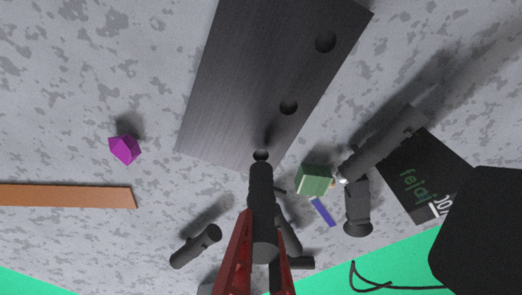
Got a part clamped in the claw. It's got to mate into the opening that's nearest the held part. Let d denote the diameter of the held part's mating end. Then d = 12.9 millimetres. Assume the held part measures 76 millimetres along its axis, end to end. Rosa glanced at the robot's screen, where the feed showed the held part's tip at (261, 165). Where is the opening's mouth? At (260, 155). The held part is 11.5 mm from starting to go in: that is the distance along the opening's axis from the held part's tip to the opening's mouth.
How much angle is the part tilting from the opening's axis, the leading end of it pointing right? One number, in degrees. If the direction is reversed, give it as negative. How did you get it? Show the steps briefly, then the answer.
Leading end at (261, 165)
50 mm back along its center line: (261, 214)
If it were straight, that would be at (263, 215)
The difference has a component of 2.0 px left
At about 1.6 px/mm, that's 2.0 / 1.6 = 1.2 mm
Its rear end leans asin(1.2 / 50) = 1° that way, so its leading end points right
=> 1
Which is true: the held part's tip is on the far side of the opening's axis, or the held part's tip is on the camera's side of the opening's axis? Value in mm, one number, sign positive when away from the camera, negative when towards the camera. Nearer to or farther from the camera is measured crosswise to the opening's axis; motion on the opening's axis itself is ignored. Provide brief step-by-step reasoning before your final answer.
Leading end at (261, 165), opening at (260, 155)
Gap along the axis ≈ 11.5 mm
Pushed straight in, it lands at (260, 157)
Its miss has a component of 1.6 px away from the camera
Scale that way ≈ 0.95 px/mm
Offset = 1.6 / 0.95 = 1.7 mm
=> 1.7
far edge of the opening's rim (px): (261, 162)
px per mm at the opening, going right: 1.2
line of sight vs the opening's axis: 36 degrees
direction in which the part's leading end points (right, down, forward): [0.00, -0.54, 0.84]
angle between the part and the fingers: 0 degrees
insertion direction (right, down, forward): [-0.03, -0.56, 0.83]
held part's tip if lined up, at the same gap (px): (261, 164)
